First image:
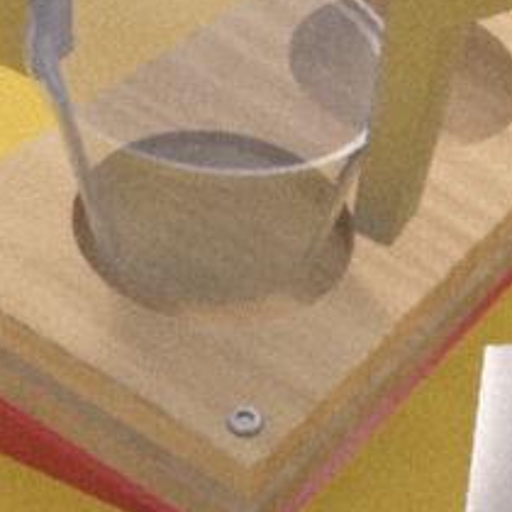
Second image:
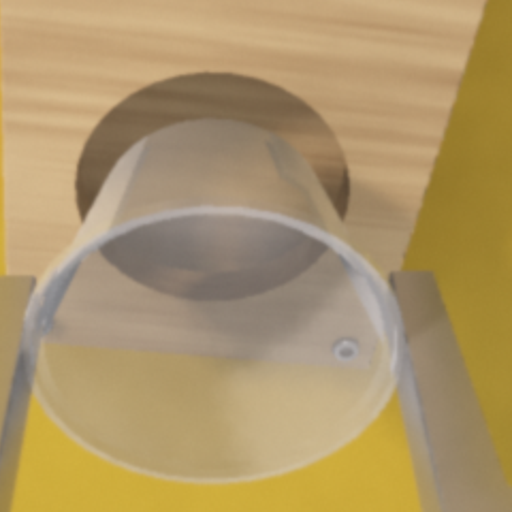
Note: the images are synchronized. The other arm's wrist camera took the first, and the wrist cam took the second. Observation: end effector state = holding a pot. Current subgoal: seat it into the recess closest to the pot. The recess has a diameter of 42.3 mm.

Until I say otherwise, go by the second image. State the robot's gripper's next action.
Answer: It's lined up and straight, so slide it straight in.
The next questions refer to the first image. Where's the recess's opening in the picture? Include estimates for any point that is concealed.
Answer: (217, 222)
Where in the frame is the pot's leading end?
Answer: (209, 220)
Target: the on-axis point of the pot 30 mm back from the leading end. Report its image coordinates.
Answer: (219, 61)
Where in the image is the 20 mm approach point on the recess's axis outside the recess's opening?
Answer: (224, 122)
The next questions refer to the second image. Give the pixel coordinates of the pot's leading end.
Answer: (212, 217)
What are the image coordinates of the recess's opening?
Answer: (213, 197)
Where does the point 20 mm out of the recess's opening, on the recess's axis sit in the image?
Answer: (214, 280)
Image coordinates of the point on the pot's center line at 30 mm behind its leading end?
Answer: (214, 351)
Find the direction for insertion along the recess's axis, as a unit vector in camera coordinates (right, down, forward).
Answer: [-0.03, -0.68, 0.73]
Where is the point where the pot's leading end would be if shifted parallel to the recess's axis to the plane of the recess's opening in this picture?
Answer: (212, 209)
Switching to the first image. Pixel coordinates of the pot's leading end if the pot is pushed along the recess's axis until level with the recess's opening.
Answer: (209, 230)
